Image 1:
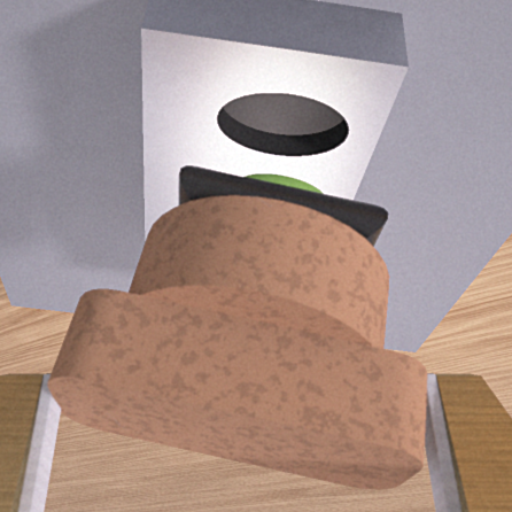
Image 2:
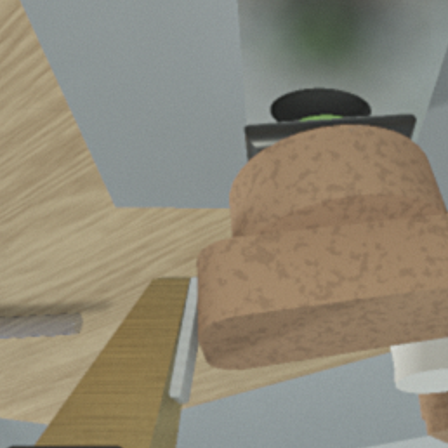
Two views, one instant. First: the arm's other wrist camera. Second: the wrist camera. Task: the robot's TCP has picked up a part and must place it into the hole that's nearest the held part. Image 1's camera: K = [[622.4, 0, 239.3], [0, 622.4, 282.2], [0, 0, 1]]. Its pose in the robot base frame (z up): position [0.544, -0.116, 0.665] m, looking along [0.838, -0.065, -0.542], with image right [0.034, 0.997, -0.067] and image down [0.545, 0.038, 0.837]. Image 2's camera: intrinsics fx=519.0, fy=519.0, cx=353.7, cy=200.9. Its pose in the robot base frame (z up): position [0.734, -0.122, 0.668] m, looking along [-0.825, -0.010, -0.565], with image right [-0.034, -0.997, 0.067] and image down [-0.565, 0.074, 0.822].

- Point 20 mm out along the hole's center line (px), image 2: (323, 170)
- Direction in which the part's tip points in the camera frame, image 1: [0.19, -0.84, 0.51]

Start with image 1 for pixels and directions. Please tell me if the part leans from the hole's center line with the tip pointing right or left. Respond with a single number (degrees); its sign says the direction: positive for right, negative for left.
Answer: 7

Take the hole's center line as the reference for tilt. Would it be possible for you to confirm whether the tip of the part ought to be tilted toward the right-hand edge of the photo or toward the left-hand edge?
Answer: It ought to be tilted toward the left-hand edge.
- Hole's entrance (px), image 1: (282, 126)

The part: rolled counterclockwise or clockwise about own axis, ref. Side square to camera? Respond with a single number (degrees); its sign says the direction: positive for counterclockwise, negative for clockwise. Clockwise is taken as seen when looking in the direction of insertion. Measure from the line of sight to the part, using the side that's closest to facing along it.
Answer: -1
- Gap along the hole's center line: 12.9 mm
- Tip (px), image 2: (319, 133)
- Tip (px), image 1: (281, 193)
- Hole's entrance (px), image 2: (321, 111)
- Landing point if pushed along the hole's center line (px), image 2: (318, 95)
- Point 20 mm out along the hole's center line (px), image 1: (279, 201)

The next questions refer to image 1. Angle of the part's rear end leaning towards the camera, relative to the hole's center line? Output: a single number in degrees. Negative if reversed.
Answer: -1

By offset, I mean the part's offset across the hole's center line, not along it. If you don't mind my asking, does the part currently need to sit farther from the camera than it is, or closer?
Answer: closer

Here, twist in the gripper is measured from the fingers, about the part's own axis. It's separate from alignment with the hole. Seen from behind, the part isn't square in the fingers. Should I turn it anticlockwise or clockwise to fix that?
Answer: anticlockwise

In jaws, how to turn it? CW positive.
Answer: -6°
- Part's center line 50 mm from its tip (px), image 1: (231, 433)
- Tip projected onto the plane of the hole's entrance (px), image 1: (283, 147)

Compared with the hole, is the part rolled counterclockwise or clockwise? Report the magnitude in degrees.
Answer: Counterclockwise, 1°
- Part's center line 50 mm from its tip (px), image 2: (361, 323)
